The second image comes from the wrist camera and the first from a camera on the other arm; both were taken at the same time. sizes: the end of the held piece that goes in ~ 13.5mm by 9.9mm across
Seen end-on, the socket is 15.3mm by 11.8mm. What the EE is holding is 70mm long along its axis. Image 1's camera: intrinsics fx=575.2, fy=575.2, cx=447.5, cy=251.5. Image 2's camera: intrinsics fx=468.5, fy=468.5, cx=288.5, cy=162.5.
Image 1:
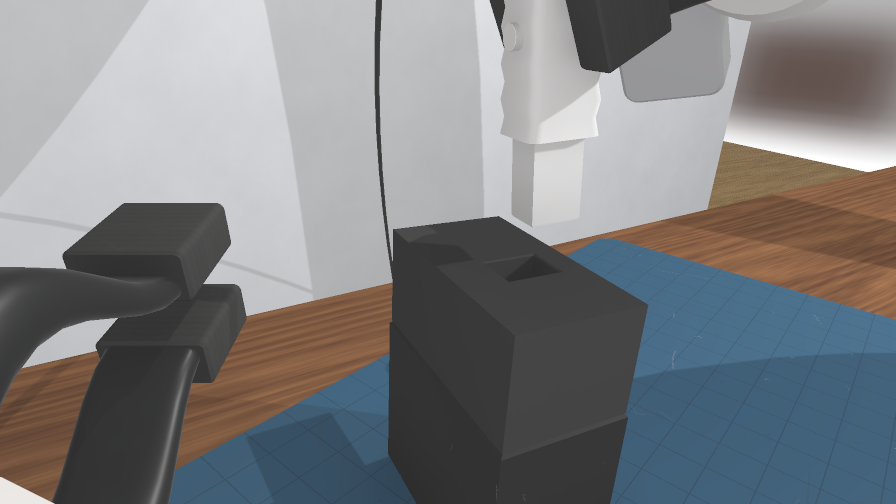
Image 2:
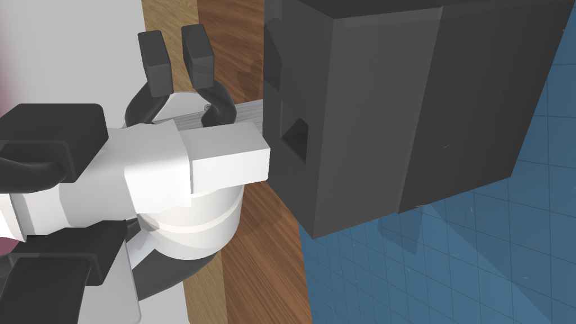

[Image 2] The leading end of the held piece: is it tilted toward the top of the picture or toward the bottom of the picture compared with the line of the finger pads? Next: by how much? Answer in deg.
Down, 2 degrees

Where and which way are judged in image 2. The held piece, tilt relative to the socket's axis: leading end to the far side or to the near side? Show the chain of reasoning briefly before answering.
Leading end at (260, 149)
30 mm back along its center line: (143, 168)
If it were straight, that would be at (145, 176)
The difference has a component of 0.7 px to the far side
At about 0.53 px/mm, that's 0.7 / 0.53 = 1.3 mm
Its rear end leans asin(1.3 / 30) = 2° that way, so its leading end points to the near side
So: Near side

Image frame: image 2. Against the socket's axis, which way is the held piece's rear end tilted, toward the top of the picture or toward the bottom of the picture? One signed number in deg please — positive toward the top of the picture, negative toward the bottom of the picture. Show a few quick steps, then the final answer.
Leading end at (260, 149)
30 mm back along its center line: (143, 168)
If it were straight, that would be at (145, 176)
The difference has a component of 7.8 px toward the top of the picture
At about 4.19 px/mm, that's 7.8 / 4.19 = 1.9 mm
Its rear end leans asin(1.9 / 30) = 4° that way, so its leading end points toward the bottom of the picture
So: 4

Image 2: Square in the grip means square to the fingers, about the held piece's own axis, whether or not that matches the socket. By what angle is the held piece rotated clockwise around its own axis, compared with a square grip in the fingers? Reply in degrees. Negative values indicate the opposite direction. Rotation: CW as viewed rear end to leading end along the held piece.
8

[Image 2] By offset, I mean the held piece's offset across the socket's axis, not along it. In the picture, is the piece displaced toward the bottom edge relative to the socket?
Yes

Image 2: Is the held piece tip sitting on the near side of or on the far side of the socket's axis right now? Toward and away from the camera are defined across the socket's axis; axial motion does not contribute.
Near side

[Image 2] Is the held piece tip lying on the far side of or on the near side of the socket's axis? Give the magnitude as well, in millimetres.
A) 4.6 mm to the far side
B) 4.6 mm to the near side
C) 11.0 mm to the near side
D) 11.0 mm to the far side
B
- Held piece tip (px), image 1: (544, 217)
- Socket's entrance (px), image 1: (522, 266)
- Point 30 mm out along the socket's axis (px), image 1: (535, 149)
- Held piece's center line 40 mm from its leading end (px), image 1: (551, 47)
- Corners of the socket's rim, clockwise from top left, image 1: (484, 262), (533, 254), (560, 271), (509, 280)
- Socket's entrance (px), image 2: (293, 132)
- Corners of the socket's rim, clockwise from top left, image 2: (281, 102), (307, 125), (304, 163), (280, 137)
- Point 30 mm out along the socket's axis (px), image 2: (190, 154)
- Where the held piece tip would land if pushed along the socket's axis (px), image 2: (302, 140)
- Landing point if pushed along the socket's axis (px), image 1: (539, 263)
